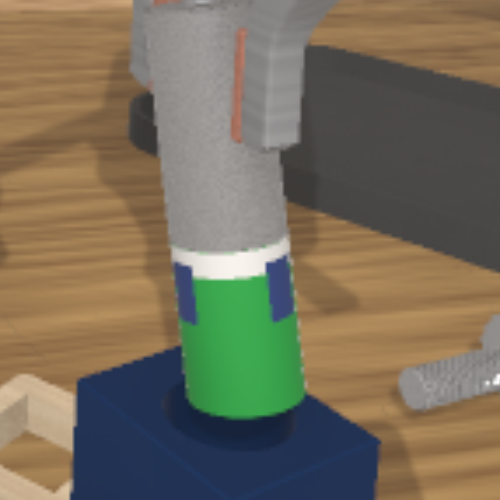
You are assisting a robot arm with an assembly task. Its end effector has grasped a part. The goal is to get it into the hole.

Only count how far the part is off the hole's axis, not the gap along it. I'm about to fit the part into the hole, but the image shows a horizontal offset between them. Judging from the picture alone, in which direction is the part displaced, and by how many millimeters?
Right, 2.8 mm.

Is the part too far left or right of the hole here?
right

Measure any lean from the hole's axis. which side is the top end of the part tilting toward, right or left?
left

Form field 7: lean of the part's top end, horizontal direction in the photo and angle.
Left, 10.6°

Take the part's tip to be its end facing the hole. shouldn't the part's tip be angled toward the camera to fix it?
no

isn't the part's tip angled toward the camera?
yes

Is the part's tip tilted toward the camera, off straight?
Yes.

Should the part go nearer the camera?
Yes

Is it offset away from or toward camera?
Away

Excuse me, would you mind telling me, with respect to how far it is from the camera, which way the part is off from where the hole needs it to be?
Too far from the camera
